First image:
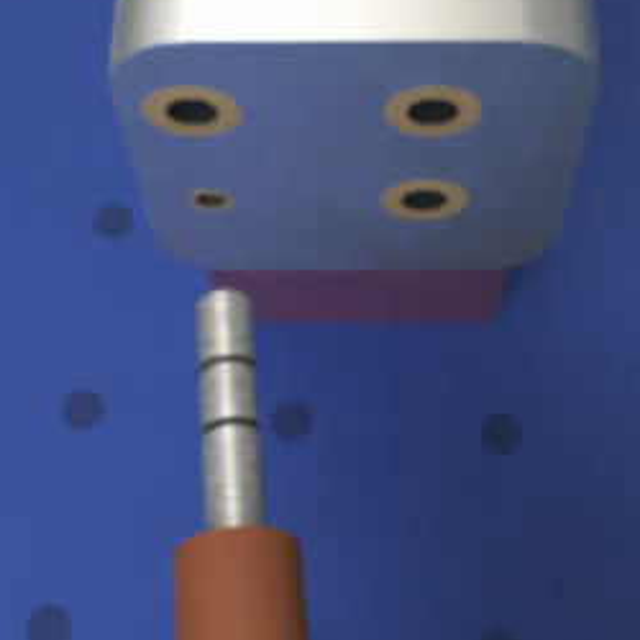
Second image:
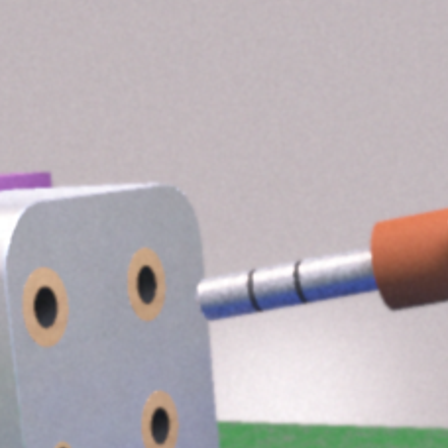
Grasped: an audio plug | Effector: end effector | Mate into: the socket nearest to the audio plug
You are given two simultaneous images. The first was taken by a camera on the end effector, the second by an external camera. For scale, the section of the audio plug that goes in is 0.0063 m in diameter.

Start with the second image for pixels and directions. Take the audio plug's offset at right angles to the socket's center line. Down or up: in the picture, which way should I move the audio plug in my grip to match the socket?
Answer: down

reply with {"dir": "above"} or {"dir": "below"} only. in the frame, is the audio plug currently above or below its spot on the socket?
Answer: {"dir": "above"}

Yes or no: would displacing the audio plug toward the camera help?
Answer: Yes

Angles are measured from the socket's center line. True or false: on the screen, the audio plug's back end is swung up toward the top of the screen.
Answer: True

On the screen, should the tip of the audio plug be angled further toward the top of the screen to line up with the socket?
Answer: Yes

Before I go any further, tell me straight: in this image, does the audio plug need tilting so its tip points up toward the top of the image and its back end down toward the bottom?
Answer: Yes

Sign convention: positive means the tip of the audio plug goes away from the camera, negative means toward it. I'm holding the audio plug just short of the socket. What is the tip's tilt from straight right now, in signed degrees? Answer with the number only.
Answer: -5

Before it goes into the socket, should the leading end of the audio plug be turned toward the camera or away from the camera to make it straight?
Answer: away

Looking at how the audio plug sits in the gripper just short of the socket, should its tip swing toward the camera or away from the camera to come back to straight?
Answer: Its tip should swing 5° away from the camera.
